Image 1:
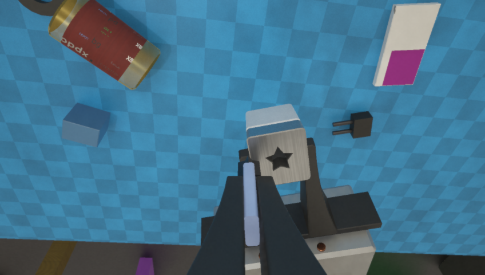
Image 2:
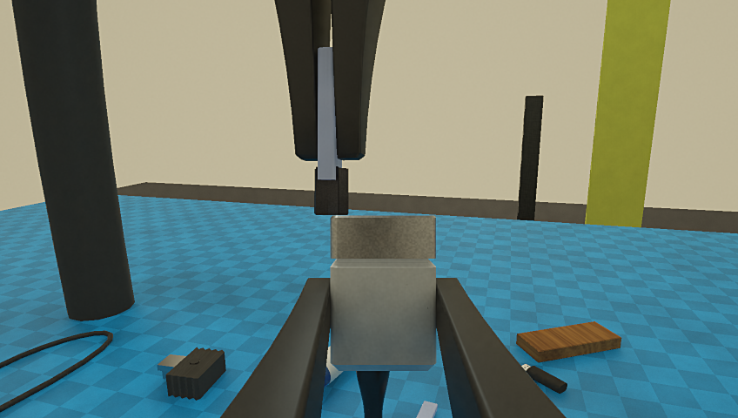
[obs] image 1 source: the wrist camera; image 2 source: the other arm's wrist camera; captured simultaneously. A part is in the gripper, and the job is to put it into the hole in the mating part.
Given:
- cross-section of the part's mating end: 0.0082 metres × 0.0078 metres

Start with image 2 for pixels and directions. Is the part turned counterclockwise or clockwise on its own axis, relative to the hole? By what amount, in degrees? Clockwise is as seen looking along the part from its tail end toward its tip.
7° clockwise

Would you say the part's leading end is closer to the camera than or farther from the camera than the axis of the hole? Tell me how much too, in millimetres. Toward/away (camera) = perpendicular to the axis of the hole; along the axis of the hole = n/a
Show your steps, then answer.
Image 2: tip at (330, 214), hole at (381, 215)
Image 1: tip at (248, 164), hole at (279, 159)
Let g be the gap along the axis, d the offset away from image 2's camera, and s the offset to the right in image 2
s ≈ -12.0 mm
In image 2 it looks 0.1 mm out along the axis: 1.0 g = 0.1
In image 1 it looks -1.0 mm out along the axis: 0.48 g - 0.88 d + 0.05 s = -1.0
Solving: g = 0.1 mm, d = 0.5 mm
Answer: 0.5 mm farther
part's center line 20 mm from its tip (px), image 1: (250, 194)
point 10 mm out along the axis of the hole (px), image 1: (283, 172)
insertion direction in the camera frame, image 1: [0.00, -0.40, 0.92]
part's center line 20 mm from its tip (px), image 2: (330, 129)
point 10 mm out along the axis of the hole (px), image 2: (381, 172)
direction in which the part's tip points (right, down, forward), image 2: [0.00, 1.00, -0.01]
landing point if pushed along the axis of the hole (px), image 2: (330, 215)
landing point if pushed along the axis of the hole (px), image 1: (248, 164)

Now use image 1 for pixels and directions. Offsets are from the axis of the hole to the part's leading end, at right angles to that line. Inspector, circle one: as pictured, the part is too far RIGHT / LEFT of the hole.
Left

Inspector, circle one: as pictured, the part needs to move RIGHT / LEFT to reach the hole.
Right

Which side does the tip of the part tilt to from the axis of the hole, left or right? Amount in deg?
0°
